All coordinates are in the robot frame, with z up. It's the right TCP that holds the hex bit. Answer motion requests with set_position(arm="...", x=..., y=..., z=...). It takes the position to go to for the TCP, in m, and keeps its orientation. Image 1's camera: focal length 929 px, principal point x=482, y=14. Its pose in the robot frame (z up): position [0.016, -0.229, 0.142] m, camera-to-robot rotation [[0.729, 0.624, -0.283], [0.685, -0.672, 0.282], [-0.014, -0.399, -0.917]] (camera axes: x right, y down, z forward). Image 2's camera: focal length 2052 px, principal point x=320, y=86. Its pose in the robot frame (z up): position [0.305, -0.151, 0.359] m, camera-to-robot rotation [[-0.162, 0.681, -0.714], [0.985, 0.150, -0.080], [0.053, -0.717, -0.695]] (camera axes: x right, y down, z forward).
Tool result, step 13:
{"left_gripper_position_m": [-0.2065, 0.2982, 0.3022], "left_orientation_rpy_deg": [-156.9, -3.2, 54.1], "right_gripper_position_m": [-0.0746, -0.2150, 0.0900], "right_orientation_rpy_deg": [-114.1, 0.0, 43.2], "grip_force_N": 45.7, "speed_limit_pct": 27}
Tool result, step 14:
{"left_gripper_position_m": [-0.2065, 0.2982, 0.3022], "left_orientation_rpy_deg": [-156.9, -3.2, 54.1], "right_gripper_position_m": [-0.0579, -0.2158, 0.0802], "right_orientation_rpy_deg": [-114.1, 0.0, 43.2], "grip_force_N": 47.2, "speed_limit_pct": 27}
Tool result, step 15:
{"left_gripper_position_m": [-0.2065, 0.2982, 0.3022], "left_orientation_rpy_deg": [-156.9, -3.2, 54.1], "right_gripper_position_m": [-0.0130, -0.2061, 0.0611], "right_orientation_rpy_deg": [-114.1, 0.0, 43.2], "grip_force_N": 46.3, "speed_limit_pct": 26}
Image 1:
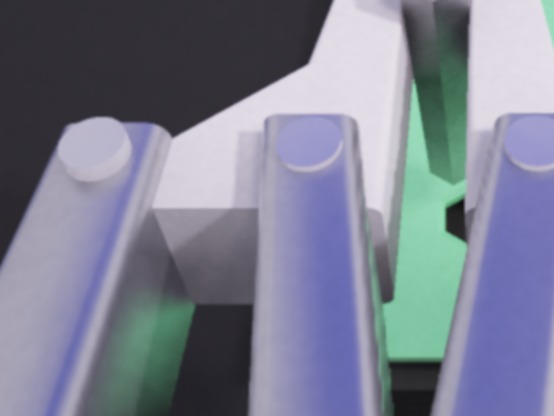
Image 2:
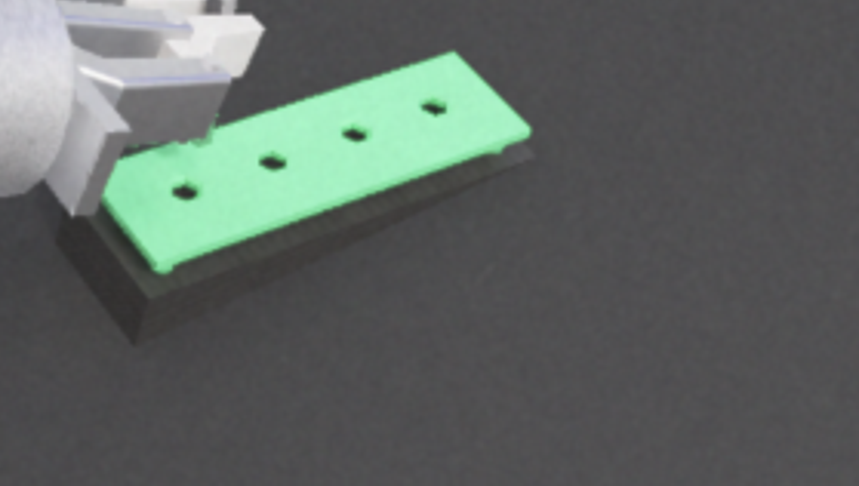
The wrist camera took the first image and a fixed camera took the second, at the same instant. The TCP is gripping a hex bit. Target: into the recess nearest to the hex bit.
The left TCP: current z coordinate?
0.3022 m
